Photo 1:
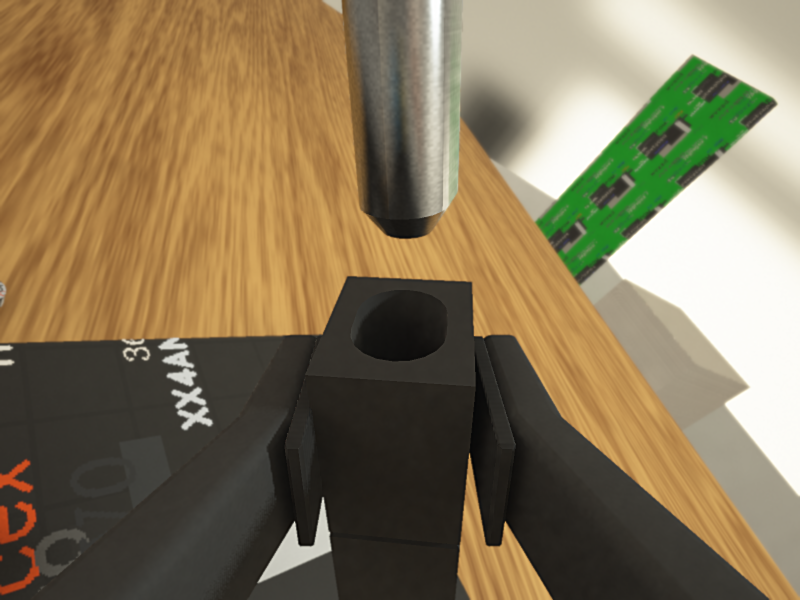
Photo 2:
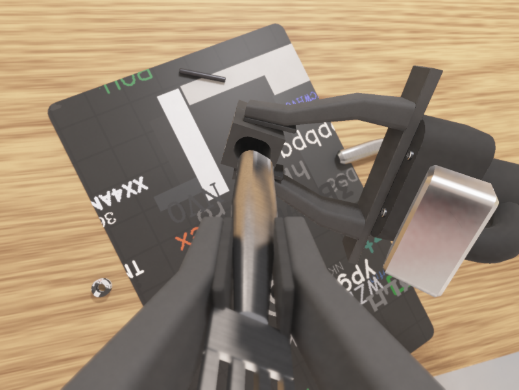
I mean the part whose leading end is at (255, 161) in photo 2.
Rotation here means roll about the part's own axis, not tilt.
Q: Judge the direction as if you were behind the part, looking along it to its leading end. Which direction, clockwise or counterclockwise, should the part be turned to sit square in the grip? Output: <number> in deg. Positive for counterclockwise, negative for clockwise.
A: 30
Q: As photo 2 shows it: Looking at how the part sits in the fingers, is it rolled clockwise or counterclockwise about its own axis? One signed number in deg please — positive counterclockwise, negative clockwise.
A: -30
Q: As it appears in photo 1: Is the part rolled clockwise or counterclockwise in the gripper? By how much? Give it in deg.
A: clockwise, 30°
